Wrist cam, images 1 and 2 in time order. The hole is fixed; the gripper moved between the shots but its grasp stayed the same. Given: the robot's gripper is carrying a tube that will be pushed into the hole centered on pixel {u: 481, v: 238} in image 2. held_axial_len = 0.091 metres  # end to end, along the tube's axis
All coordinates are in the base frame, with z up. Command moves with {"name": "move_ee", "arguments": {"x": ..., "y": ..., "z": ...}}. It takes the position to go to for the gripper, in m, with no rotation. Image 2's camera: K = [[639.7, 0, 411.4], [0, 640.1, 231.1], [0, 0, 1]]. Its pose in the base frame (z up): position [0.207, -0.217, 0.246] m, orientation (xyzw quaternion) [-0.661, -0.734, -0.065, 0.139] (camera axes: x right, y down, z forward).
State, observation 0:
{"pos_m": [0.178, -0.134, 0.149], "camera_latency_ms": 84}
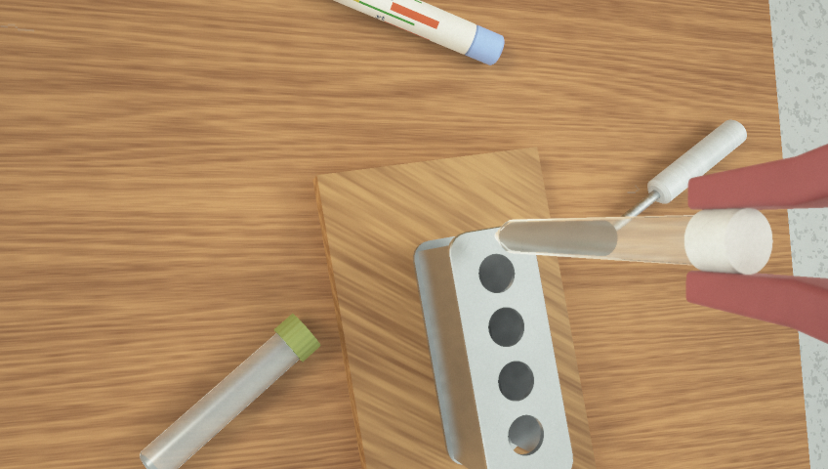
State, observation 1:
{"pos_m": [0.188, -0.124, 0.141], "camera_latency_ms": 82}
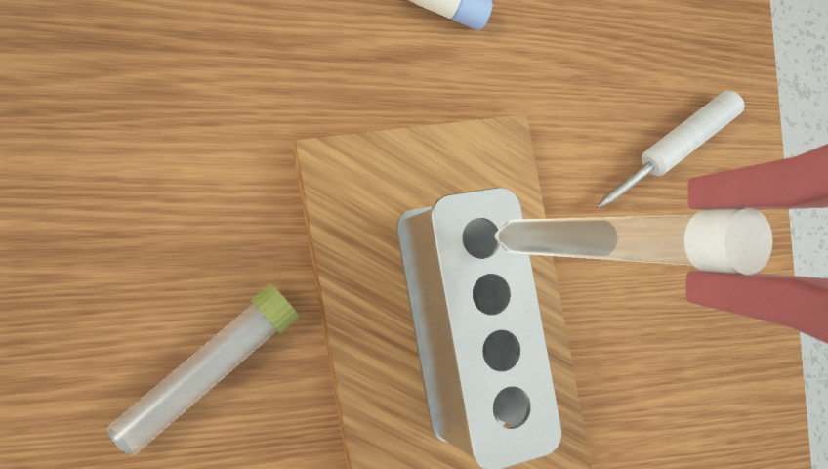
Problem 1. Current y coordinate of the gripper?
-0.124 m

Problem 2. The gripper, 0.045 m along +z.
{"name": "move_ee", "arguments": {"x": 0.188, "y": -0.124, "z": 0.186}}

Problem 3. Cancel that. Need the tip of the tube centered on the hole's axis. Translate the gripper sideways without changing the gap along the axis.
{"name": "move_ee", "arguments": {"x": 0.188, "y": -0.126, "z": 0.141}}

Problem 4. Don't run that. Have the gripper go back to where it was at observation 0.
{"name": "move_ee", "arguments": {"x": 0.178, "y": -0.134, "z": 0.149}}
